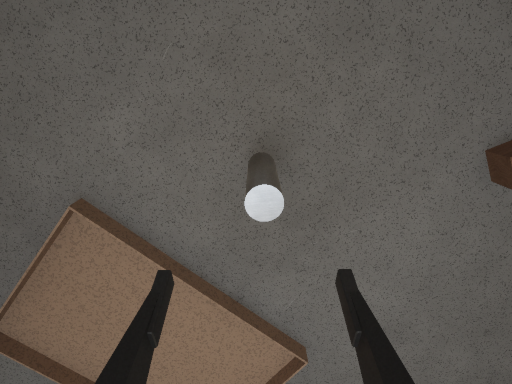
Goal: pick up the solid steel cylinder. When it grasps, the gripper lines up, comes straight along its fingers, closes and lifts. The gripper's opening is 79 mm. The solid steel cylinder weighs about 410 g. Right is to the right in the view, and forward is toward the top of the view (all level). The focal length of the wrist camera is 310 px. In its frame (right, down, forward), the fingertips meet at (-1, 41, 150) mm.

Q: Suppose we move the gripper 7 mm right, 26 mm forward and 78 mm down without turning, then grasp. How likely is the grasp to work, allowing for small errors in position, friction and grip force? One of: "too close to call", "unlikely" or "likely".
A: likely

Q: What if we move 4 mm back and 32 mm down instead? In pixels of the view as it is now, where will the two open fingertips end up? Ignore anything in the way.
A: (187, 251) and (322, 250)

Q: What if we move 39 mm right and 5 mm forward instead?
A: (252, 267) and (417, 266)

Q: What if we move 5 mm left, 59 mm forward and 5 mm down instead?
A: (152, 155) and (333, 154)

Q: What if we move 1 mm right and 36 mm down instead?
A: (190, 241) and (323, 240)
